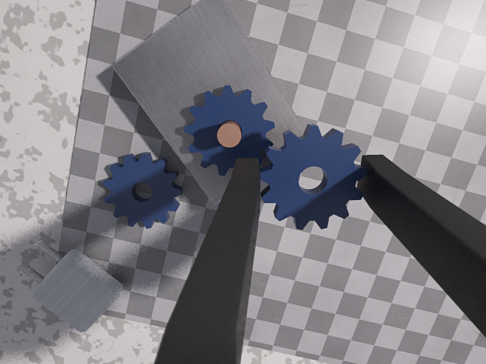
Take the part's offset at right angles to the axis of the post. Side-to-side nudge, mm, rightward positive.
-35 mm
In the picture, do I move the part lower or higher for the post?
Move it higher in the picture.
